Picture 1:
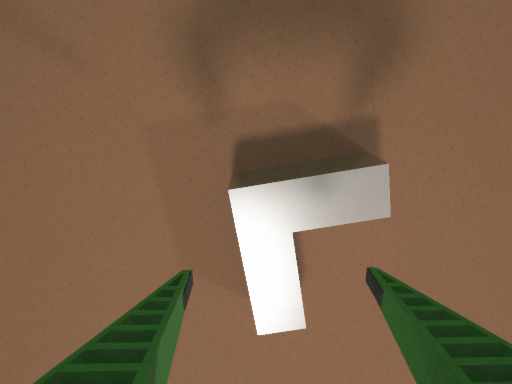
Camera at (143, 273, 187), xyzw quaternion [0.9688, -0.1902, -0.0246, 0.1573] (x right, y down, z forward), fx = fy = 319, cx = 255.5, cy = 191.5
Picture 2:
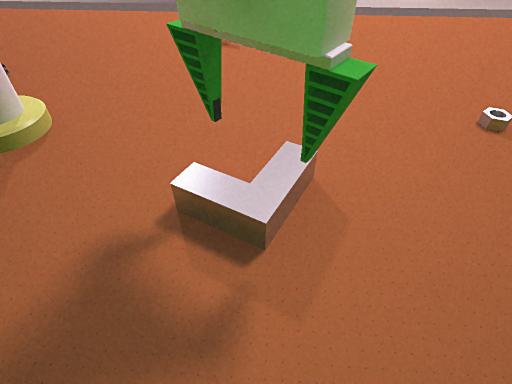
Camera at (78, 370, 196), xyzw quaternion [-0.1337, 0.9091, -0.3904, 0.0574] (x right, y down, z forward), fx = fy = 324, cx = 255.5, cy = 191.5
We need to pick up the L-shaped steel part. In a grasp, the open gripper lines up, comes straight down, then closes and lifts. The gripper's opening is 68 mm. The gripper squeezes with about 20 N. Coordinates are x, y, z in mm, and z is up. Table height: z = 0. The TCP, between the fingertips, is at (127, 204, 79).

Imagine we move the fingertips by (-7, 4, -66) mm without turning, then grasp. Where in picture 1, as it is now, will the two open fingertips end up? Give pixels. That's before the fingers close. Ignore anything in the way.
(198, 211) and (314, 209)

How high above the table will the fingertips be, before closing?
13 mm

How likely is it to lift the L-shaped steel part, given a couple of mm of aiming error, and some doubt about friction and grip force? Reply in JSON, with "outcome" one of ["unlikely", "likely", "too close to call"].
{"outcome": "unlikely"}
